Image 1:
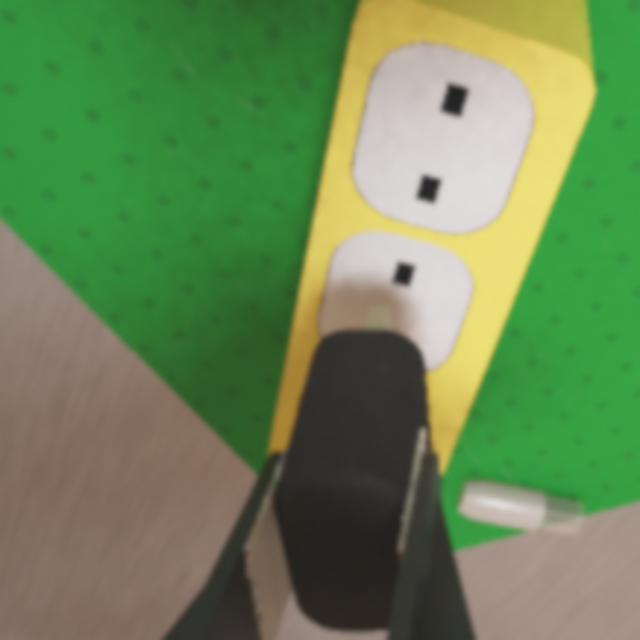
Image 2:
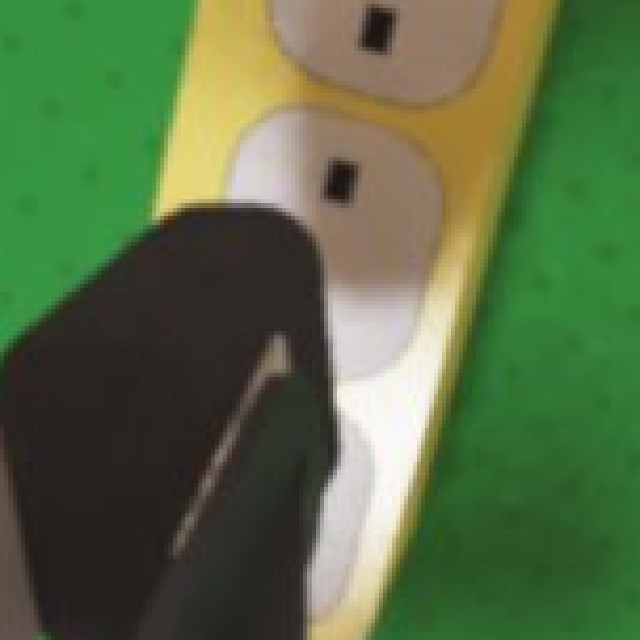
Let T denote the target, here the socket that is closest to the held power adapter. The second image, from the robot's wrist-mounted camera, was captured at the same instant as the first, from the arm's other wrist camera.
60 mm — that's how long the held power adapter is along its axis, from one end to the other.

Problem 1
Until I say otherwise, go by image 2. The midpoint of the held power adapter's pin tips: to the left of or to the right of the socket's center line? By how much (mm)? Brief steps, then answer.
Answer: Tip at (285, 306), socket at (324, 248)
Gap along the axis ≈ 21.3 mm
Pushed straight in, it lands at (322, 268)
Its miss has a component of 3.2 px to the left
Scale that way ≈ 6.32 px/mm
Offset = 3.2 / 6.32 = 0.5 mm
=> left, 0.5 mm
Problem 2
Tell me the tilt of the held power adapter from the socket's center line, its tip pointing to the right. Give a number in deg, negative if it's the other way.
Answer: 1
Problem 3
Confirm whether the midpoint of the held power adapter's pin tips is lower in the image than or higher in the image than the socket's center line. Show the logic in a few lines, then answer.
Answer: Tip at (285, 306), socket at (324, 248)
Gap along the axis ≈ 21.3 mm
Pushed straight in, it lands at (322, 268)
Its miss has a component of 20.1 px toward the bottom of the picture
Scale that way ≈ 6.17 px/mm
Offset = 20.1 / 6.17 = 3.3 mm
=> lower
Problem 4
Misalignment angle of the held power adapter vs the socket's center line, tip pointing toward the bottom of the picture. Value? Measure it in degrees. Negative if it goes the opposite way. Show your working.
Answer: Tip at (285, 306)
50 mm back along its center line: (155, 475)
If it were straight, that would be at (156, 438)
The difference has a component of 38.2 px toward the bottom of the picture
At about 8.73 px/mm, that's 38.2 / 8.73 = 4.4 mm
Its rear end leans asin(4.4 / 50) = 5° that way, so its tip points toward the top of the picture
=> -5
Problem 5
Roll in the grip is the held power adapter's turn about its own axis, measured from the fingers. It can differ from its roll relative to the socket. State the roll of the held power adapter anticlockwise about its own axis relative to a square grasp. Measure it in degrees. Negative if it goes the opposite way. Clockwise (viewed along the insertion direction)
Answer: 0
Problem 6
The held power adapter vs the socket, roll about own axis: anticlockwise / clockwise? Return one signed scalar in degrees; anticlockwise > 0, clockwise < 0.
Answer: 18
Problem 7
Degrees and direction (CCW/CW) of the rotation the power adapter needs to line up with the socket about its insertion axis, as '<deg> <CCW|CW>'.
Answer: 18 CW
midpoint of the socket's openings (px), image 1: (393, 308)
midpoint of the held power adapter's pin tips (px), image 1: (384, 357)
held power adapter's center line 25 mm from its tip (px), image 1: (371, 432)
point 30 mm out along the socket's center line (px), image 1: (379, 395)
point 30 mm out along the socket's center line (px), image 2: (269, 301)
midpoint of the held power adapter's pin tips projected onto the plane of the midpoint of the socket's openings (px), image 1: (394, 298)
